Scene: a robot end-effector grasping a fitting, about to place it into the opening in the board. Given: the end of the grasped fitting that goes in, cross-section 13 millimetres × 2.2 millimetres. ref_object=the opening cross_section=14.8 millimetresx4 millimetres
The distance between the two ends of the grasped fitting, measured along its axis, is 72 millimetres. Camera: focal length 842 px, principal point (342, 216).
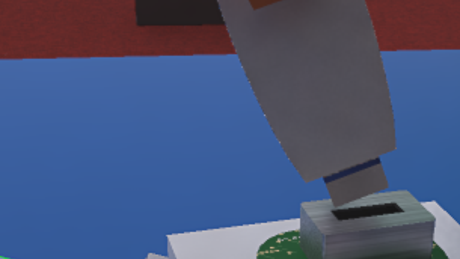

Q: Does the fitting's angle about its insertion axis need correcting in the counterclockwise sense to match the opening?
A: Yes.
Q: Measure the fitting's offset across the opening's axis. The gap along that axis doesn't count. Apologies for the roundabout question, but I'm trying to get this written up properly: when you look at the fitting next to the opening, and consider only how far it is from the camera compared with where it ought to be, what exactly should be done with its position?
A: Move it closer to the camera
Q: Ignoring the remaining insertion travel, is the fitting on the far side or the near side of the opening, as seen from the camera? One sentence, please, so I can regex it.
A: It is on the far side.
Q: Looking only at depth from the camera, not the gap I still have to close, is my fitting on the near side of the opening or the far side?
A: It's on the far side.
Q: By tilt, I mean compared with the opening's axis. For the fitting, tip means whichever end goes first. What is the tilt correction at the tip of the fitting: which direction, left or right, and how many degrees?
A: Left, 22°
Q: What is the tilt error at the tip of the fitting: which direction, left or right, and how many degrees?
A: Right, 22°
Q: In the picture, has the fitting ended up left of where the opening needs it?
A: Yes
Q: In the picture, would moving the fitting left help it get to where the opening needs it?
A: No
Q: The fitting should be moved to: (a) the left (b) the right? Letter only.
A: b
